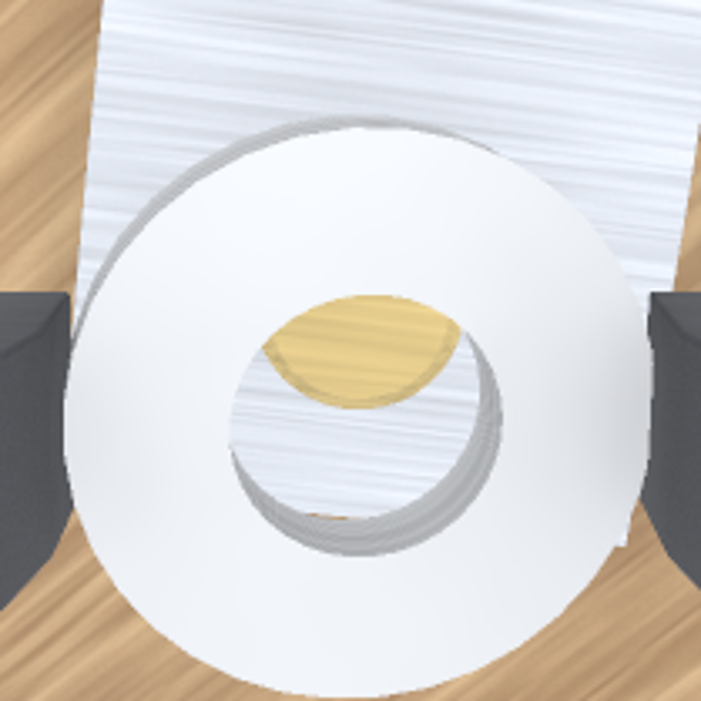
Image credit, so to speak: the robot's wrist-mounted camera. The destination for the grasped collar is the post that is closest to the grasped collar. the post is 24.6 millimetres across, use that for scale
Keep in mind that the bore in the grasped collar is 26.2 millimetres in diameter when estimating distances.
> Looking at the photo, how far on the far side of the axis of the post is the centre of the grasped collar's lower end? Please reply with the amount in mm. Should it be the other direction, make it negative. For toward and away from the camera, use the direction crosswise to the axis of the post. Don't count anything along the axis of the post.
1.9

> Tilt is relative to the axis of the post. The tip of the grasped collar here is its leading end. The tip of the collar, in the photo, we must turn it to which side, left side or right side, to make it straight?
right
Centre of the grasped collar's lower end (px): (352, 398)
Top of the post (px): (359, 314)
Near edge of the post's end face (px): (357, 226)
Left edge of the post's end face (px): (270, 315)
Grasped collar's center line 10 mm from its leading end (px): (367, 429)
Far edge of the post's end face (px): (360, 398)
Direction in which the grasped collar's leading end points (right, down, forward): [-0.14, -0.20, 0.97]
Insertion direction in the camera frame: [0.00, -0.22, 0.98]
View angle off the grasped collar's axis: 19°
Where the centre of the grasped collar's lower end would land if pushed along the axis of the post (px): (351, 329)
